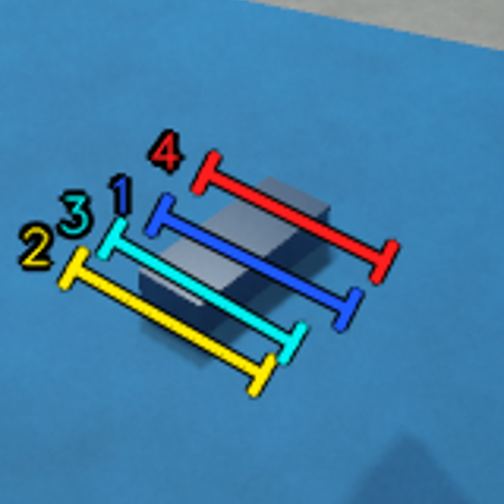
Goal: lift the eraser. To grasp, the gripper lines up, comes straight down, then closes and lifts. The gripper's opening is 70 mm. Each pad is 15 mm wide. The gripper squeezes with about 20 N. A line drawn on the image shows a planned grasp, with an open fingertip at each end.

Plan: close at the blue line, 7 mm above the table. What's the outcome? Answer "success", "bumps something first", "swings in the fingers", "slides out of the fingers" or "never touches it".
success
